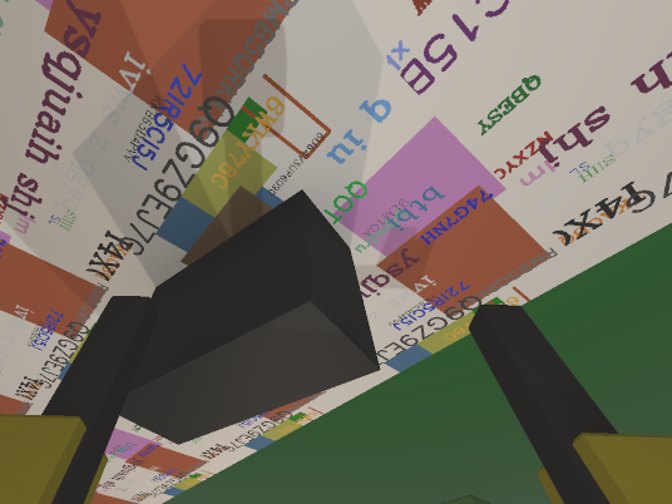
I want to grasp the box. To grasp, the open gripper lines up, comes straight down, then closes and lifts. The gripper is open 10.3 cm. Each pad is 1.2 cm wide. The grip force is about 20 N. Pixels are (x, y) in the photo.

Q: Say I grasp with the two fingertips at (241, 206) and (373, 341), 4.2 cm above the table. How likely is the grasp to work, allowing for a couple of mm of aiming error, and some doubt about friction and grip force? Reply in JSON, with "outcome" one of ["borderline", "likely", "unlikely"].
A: {"outcome": "likely"}
